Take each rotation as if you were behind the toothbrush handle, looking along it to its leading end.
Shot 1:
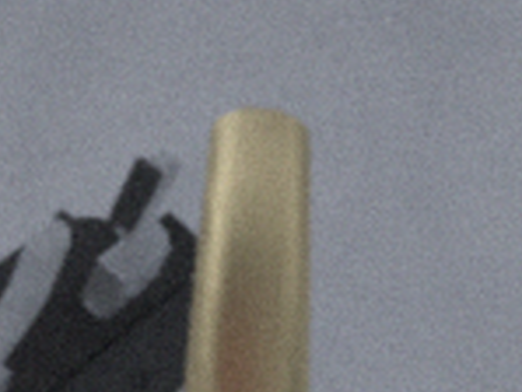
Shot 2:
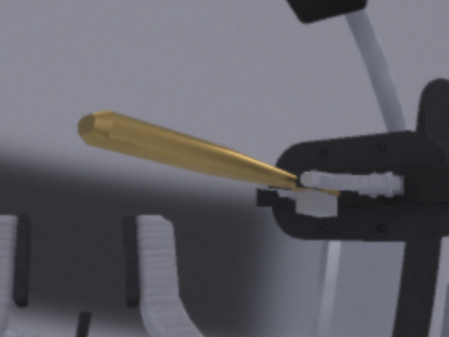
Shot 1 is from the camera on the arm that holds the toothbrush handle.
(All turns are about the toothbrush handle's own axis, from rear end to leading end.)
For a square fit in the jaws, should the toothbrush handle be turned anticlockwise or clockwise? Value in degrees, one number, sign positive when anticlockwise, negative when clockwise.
+4

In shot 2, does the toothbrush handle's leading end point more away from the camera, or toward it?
toward
